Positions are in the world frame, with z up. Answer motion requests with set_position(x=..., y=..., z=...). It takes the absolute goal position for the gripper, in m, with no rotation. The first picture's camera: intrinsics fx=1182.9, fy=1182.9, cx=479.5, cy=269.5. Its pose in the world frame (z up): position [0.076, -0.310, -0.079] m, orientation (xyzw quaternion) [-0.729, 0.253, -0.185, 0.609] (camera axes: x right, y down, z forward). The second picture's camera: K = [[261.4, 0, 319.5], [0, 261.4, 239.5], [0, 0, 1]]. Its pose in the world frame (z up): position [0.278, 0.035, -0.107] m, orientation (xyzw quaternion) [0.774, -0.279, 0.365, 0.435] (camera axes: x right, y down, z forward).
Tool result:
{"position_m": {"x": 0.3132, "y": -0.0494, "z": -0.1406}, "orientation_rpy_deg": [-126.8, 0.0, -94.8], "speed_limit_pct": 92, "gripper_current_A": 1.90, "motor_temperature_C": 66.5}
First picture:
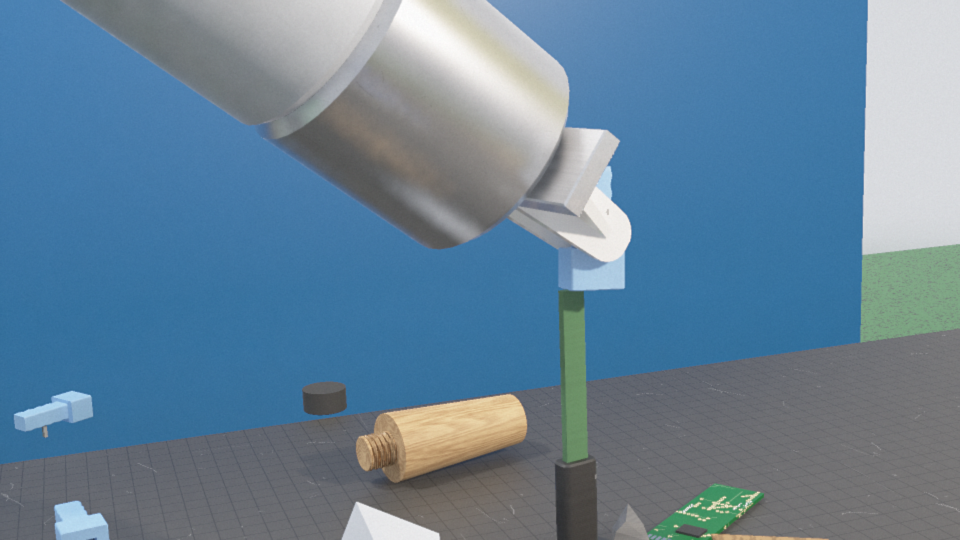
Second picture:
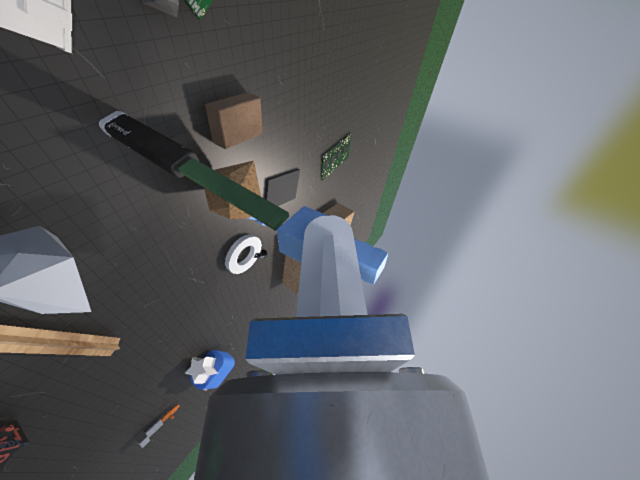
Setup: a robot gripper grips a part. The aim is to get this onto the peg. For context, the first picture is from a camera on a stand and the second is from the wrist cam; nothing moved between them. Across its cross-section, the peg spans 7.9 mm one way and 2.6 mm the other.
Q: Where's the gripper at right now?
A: {"x": 0.3132, "y": -0.0494, "z": -0.1406}
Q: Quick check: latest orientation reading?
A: [-126.8, 0.0, -94.8]
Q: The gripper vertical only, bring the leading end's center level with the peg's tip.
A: set_position(x=0.3132, y=-0.0494, z=-0.1417)
